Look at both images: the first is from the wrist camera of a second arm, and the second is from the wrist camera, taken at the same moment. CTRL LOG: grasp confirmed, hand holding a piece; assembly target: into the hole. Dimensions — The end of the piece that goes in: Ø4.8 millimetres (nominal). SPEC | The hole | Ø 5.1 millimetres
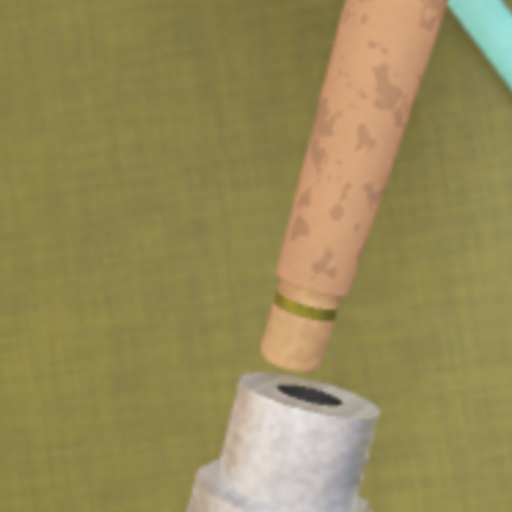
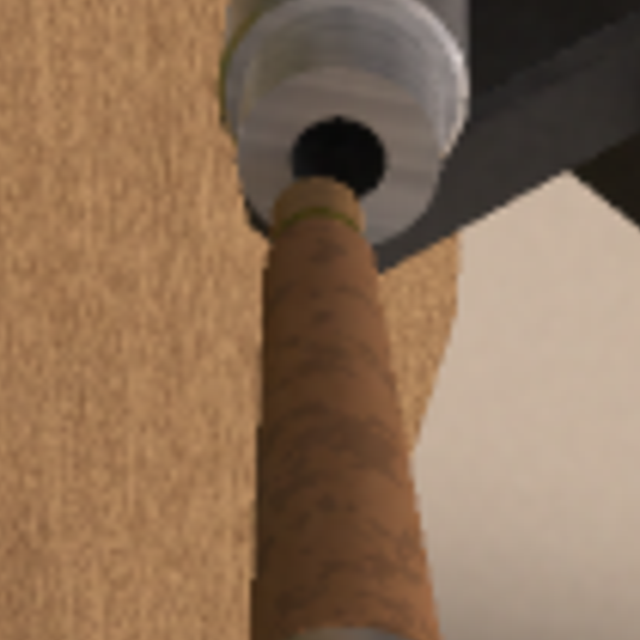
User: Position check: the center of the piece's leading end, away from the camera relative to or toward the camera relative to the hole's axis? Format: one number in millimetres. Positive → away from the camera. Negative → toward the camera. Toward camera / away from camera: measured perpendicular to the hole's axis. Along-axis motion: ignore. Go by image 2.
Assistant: +2
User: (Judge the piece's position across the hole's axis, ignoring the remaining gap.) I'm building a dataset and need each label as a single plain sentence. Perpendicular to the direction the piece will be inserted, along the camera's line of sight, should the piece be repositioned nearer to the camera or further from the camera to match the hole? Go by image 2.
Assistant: It should be repositioned nearer to the camera.
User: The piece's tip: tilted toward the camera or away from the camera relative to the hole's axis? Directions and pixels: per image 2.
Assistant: away
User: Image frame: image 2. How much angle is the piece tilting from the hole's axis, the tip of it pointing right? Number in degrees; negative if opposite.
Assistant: -3.4
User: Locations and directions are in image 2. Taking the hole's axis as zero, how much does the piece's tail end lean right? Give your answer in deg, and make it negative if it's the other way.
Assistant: +3.4
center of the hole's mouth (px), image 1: (309, 395)
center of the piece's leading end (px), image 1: (288, 361)
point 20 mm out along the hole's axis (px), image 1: (374, 137)
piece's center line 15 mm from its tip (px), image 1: (344, 175)
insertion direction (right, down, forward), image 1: [-0.24, 0.96, 0.15]
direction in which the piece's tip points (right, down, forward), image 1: [-0.28, 0.94, 0.21]
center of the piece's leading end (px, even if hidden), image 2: (316, 213)
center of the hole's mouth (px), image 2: (338, 160)
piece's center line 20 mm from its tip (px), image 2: (328, 400)
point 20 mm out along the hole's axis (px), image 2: (327, 357)
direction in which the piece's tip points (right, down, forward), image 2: [-0.08, -0.48, 0.87]
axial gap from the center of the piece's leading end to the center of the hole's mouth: 2 mm
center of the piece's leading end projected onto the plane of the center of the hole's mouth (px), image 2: (317, 197)
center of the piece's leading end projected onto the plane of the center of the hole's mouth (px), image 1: (283, 384)
